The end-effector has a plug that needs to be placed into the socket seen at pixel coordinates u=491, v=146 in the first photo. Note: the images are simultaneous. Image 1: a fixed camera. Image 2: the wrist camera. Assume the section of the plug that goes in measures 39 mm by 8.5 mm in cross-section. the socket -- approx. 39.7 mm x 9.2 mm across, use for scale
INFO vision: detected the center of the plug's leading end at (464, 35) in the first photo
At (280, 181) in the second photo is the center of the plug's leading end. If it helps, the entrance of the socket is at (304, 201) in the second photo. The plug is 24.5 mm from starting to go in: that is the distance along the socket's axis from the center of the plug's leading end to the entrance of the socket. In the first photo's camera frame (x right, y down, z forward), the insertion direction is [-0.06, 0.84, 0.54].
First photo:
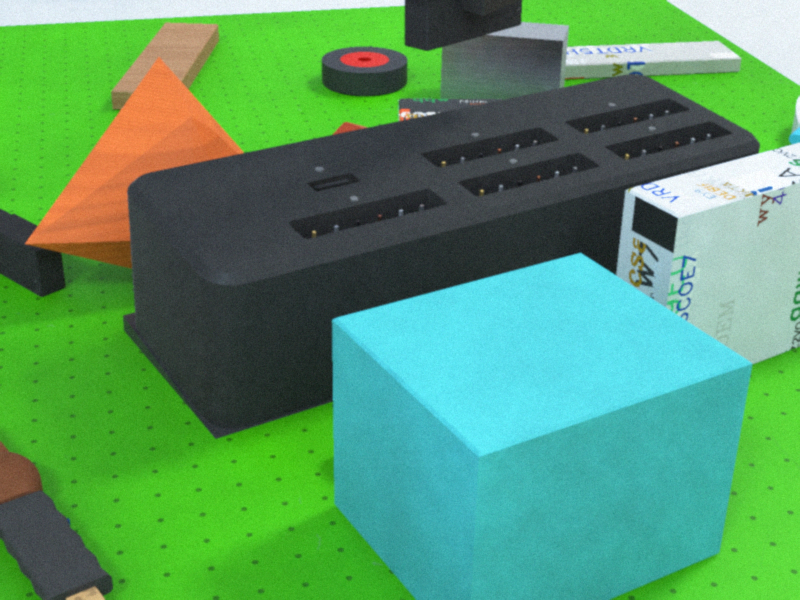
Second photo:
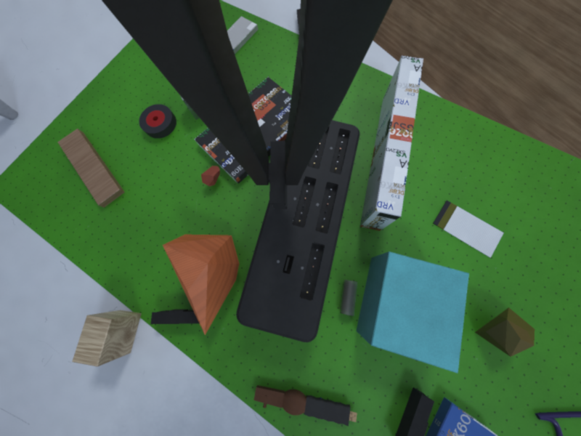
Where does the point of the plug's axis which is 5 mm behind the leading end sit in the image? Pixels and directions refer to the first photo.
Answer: (465, 16)
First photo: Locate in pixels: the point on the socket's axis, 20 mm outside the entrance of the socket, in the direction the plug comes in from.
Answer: (498, 76)
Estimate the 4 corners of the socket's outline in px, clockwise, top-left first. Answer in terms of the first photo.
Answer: (419, 153), (539, 126), (560, 140), (438, 168)
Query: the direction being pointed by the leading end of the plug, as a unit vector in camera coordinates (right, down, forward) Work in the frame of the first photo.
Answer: [0.00, 0.90, 0.44]
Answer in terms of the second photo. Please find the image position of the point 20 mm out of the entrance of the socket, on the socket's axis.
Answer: (306, 192)
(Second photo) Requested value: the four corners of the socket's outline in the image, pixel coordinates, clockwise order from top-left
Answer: (304, 175), (316, 178), (304, 227), (292, 224)
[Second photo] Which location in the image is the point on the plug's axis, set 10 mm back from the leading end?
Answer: (278, 174)
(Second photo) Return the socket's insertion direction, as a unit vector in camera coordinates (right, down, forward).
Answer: [-0.02, 0.23, 0.97]
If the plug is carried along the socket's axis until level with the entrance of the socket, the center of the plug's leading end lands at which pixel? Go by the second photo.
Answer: (281, 193)
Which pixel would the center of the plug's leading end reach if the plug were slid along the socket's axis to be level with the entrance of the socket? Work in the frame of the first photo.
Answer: (457, 119)
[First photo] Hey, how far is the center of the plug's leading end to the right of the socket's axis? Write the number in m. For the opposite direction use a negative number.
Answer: -0.0099
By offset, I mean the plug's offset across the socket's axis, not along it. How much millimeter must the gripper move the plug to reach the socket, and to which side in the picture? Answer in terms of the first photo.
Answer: 9.9 mm to the right
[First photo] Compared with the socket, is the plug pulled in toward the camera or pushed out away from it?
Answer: Pushed out
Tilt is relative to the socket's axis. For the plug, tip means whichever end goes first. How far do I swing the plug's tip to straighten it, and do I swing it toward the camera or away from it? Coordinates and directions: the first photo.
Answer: 6°, away from the camera
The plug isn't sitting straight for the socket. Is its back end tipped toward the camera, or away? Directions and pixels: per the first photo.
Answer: Away
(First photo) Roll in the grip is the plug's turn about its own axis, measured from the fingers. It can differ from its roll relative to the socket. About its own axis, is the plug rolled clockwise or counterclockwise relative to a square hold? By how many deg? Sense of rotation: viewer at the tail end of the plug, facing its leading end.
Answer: 0 degrees
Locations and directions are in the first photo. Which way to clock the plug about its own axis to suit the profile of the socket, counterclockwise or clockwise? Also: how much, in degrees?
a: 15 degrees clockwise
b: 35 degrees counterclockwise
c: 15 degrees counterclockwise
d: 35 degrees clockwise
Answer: a
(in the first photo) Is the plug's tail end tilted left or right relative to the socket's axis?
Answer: Left
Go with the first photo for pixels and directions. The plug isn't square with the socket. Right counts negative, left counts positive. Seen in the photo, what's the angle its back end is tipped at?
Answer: 4°
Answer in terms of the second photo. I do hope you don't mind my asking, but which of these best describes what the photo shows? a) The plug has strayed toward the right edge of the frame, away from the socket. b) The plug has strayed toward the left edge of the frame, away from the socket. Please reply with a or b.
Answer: b
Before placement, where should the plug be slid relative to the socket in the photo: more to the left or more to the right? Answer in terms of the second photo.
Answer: It should be slid more to the right.
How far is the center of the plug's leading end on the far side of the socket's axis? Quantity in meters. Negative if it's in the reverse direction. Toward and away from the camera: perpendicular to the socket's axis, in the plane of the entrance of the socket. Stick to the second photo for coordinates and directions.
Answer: +0.0041
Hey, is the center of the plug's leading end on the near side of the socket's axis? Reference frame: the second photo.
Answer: No
